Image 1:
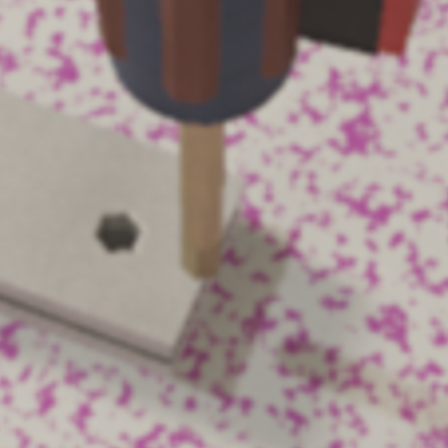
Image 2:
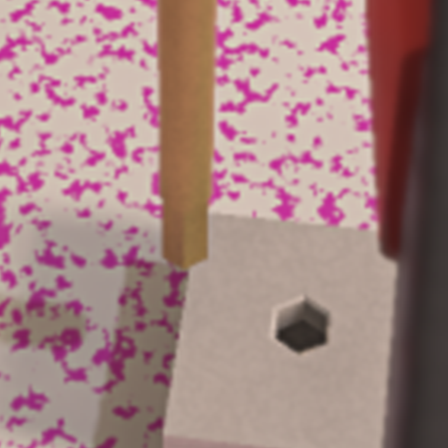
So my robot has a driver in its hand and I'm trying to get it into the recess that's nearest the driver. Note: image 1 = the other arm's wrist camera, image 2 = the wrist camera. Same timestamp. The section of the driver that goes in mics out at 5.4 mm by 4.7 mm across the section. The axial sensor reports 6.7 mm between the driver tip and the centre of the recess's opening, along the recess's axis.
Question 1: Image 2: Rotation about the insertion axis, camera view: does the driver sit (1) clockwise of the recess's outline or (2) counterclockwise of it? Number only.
2
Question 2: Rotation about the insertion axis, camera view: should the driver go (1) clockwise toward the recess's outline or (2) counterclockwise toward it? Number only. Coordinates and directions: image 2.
1
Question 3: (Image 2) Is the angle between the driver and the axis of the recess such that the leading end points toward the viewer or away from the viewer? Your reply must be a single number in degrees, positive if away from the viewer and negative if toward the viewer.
-2
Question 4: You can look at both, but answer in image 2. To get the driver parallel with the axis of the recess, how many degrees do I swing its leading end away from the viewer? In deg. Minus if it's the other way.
+2
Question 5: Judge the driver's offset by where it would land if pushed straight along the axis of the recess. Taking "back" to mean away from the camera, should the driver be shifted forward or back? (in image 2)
forward
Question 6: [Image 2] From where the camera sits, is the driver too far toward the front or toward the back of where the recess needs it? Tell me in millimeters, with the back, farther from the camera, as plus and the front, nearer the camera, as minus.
+4.8 mm
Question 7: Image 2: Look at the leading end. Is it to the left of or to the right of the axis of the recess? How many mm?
Left, 11.7 mm
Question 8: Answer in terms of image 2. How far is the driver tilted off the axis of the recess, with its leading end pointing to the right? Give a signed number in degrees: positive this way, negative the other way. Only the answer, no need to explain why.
-2
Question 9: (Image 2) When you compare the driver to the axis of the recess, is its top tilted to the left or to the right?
Right
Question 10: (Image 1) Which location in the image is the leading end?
[201, 263]
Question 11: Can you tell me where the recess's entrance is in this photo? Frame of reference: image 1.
[119, 232]
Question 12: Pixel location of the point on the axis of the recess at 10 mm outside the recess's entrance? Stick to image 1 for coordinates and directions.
[120, 196]
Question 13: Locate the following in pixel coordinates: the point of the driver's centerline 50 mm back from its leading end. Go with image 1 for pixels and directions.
[202, 69]
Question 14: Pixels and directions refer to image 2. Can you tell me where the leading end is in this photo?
[185, 248]
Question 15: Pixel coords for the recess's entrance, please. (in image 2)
[300, 325]
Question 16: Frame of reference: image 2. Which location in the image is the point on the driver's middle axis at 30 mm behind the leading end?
[186, 58]
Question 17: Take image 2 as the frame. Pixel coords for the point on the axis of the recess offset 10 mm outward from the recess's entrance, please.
[302, 271]
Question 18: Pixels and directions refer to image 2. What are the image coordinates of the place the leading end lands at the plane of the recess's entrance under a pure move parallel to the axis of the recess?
[186, 284]
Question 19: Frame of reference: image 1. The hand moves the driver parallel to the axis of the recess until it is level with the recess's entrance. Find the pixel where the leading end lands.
[199, 286]
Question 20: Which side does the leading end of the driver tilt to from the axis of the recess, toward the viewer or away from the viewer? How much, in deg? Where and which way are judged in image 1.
Away, 1°
